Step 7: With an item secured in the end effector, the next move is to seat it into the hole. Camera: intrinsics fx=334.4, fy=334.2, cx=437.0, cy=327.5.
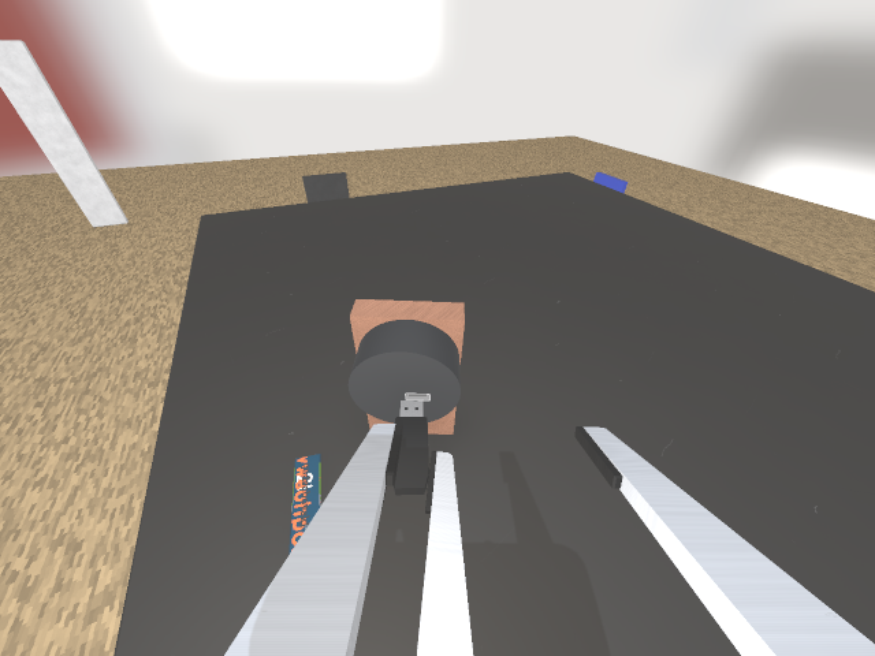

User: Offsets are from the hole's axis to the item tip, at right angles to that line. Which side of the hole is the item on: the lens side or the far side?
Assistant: the far side

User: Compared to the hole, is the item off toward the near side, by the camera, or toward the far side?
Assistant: Toward the far side, 3.1 mm.

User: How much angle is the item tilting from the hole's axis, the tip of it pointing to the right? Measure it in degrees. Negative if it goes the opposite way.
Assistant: -4

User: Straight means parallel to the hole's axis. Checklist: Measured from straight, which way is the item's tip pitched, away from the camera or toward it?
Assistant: The tip is pitched 5° away from the camera.

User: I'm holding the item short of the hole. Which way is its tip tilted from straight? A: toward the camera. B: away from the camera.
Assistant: B

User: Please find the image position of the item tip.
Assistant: (411, 403)

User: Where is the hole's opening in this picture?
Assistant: (417, 397)

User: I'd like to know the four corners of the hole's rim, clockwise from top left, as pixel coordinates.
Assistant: (406, 393), (429, 394), (429, 400), (406, 399)

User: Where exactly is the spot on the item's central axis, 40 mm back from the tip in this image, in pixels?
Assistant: (410, 471)

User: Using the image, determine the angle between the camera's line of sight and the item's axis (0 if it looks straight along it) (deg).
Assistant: 48°

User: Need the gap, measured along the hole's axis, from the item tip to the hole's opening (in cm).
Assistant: 0.21 cm

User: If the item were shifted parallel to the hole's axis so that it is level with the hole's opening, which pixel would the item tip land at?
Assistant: (411, 400)

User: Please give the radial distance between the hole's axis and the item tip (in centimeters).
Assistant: 0.43 cm
